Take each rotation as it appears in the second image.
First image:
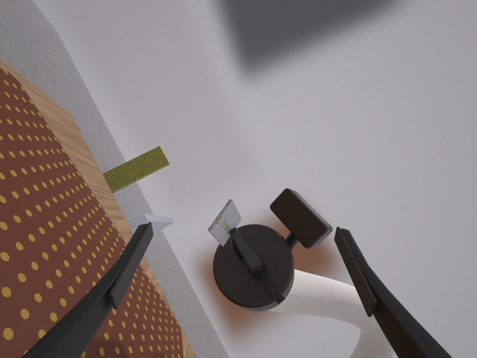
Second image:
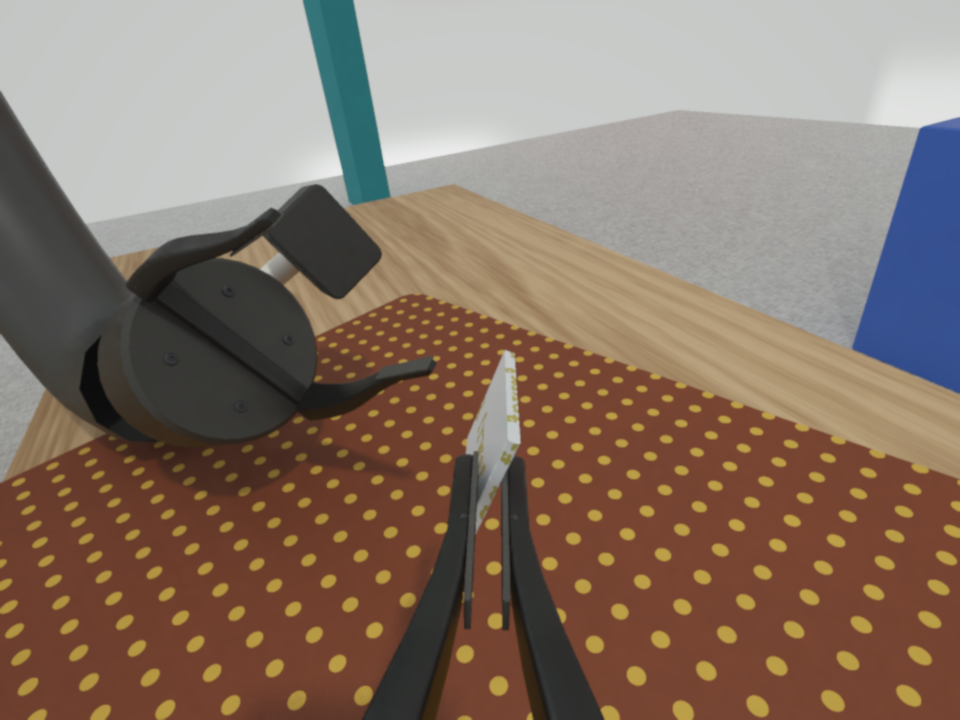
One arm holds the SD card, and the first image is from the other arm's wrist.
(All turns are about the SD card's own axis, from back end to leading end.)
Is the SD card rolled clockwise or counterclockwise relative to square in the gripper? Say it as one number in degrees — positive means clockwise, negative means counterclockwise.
19
